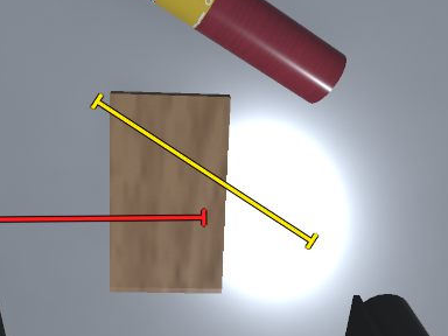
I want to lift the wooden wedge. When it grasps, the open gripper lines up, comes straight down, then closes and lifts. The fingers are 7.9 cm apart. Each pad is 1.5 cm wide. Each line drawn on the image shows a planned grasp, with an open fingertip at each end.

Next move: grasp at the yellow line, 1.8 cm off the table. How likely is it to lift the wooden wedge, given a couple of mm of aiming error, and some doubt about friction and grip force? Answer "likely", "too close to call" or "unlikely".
unlikely
